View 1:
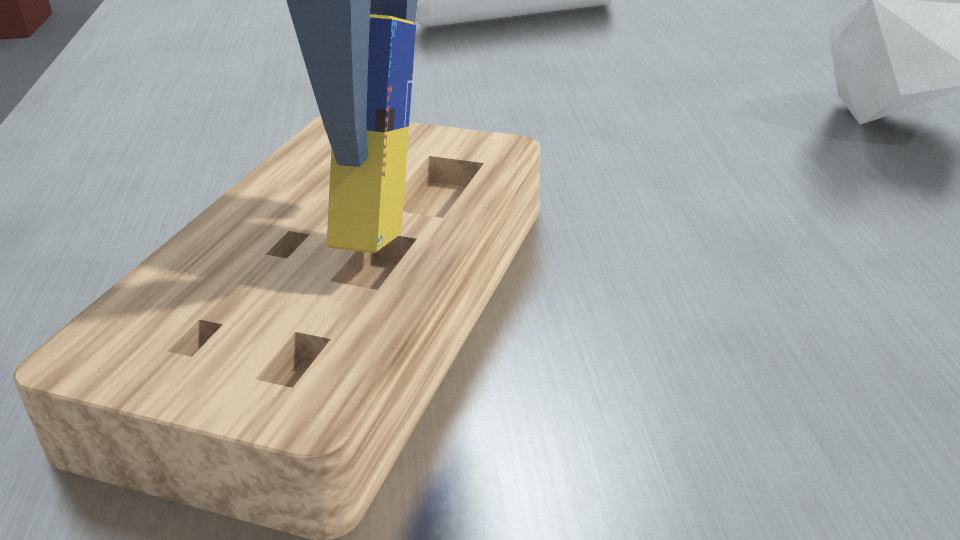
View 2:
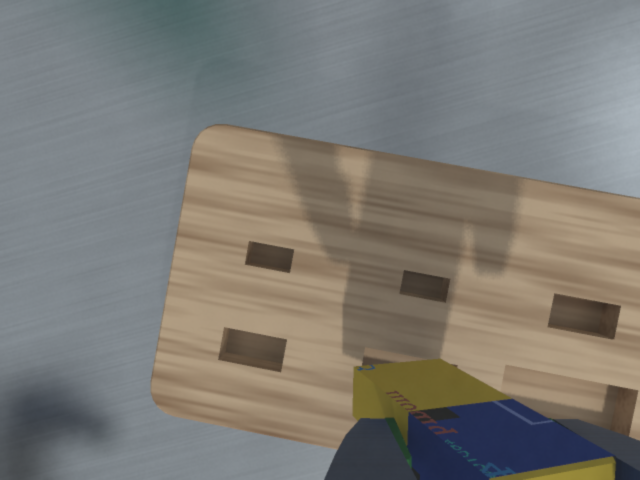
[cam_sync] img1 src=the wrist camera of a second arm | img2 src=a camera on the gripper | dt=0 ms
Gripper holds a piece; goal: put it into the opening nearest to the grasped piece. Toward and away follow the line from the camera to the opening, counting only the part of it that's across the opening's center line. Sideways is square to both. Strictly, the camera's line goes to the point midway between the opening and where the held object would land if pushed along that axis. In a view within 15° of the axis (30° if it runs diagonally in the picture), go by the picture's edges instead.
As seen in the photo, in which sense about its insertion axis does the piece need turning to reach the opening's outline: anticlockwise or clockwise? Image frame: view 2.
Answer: clockwise
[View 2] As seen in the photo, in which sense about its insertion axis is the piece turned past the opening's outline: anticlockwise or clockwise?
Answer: anticlockwise
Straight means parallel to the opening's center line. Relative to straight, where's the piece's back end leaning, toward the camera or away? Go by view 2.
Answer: It's leaning away from the camera.
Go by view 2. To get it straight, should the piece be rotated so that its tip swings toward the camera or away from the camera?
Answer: Away from the camera
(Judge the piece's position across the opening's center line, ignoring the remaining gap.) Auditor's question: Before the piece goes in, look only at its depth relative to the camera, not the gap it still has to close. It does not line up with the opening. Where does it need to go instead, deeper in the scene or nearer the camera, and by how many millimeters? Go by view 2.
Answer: Deeper in the scene, 2.1 mm
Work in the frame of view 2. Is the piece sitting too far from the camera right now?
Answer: No
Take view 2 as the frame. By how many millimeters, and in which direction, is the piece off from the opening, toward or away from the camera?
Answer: 2.1 mm toward the camera
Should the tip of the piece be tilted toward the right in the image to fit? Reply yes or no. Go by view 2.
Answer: yes
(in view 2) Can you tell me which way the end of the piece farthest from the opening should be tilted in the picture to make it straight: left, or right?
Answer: Left
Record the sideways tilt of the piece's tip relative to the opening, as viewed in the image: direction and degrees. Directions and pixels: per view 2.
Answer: Left, 18°
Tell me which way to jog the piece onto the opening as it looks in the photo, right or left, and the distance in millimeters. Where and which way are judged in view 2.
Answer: Right, 3.1 millimeters
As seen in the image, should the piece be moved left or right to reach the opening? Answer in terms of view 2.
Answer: Right
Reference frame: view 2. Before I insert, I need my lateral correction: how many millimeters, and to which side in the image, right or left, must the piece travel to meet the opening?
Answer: 3.1 mm, right
